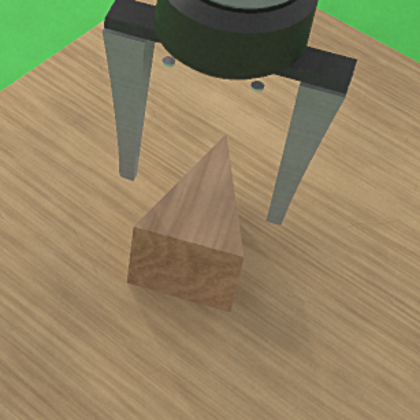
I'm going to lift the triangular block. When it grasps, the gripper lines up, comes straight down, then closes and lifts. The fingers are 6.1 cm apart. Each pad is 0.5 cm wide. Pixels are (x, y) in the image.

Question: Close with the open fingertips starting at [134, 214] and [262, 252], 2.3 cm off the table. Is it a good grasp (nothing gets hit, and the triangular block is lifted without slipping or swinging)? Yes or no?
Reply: Yes
